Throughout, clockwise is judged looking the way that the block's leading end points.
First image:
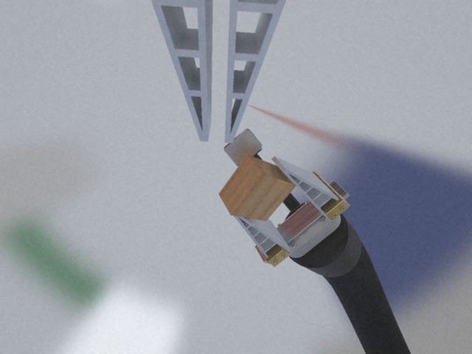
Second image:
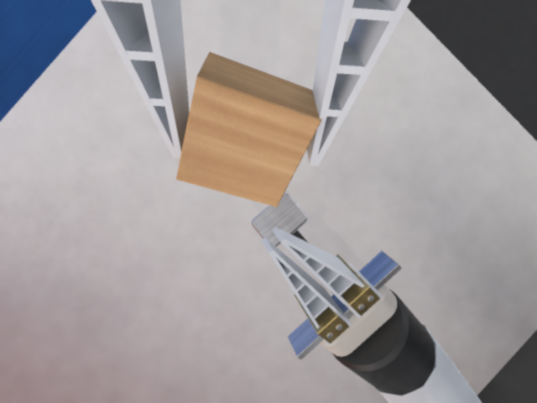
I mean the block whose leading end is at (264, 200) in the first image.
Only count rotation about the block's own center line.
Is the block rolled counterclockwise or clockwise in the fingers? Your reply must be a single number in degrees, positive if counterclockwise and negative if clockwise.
-16
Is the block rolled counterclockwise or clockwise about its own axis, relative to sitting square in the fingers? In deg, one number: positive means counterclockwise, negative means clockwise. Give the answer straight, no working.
-16
